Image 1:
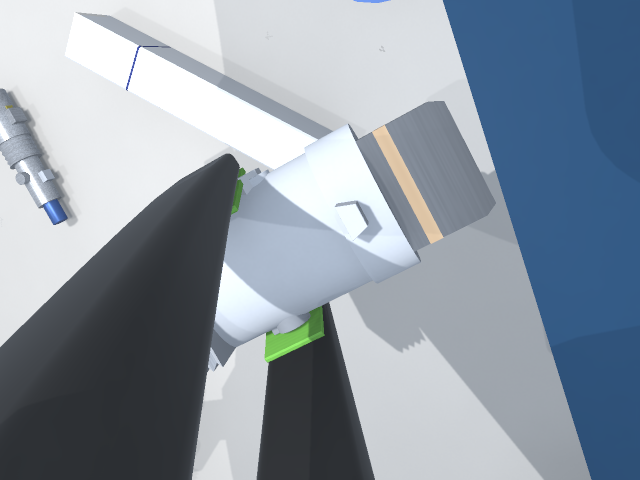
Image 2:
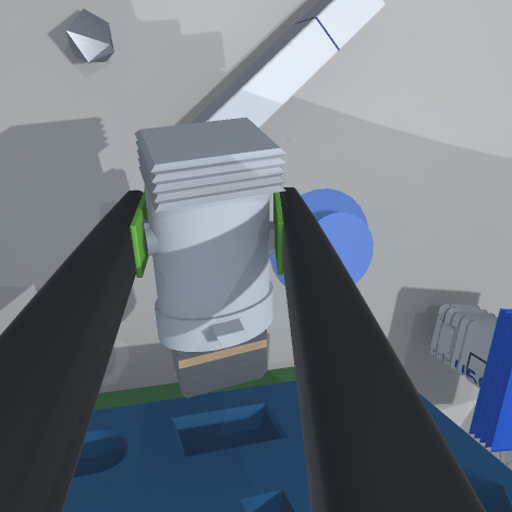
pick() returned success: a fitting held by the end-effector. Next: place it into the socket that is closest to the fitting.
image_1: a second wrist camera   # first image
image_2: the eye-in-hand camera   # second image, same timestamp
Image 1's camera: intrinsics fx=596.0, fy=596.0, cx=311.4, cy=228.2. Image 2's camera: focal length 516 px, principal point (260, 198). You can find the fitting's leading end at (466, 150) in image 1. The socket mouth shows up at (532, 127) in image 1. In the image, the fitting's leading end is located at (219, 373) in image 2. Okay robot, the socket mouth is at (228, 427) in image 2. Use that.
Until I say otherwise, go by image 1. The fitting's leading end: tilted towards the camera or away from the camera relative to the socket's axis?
away

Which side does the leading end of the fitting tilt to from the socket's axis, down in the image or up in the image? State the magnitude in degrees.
up, 10 deg

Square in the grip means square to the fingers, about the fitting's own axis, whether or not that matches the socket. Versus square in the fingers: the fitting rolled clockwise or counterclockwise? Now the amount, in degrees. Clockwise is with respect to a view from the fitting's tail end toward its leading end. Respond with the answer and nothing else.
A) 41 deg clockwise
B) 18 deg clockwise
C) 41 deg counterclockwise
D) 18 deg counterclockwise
D

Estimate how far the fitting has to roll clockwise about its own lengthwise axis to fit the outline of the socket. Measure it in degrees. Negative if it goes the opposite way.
-1

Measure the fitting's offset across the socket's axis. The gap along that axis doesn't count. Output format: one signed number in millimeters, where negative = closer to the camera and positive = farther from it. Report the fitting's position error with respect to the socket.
7

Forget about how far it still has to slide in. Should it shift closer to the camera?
Yes
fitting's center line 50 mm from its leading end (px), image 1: (251, 263)
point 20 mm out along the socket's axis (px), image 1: (425, 160)
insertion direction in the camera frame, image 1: [0.88, -0.26, -0.41]
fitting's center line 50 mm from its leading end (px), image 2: (211, 221)
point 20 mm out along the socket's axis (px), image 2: (231, 361)
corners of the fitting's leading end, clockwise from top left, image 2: (178, 370), (249, 351), (261, 377), (186, 398)
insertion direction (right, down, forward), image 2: [-0.06, 0.98, 0.17]
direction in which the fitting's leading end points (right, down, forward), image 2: [0.01, 0.90, 0.44]
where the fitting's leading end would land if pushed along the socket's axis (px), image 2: (218, 415)
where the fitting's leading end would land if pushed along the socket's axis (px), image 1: (535, 129)
